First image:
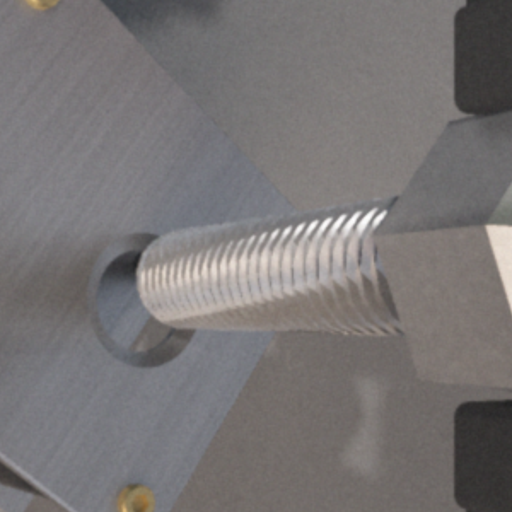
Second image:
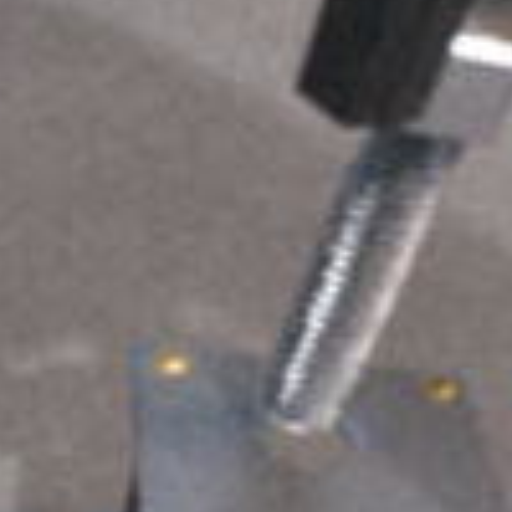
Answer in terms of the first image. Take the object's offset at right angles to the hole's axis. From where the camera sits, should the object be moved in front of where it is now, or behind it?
in front
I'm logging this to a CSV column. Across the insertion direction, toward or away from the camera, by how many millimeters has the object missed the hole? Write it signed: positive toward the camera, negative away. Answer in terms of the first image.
-2.4
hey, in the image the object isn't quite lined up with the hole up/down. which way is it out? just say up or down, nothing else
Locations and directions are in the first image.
up
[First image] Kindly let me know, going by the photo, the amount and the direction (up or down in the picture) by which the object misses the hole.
Up, 2.2 mm
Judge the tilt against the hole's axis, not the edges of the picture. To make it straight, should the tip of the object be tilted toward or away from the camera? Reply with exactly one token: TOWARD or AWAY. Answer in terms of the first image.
TOWARD
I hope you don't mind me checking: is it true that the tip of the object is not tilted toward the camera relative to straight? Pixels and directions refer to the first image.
Yes
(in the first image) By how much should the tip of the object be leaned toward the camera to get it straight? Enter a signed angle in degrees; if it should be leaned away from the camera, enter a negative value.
8°
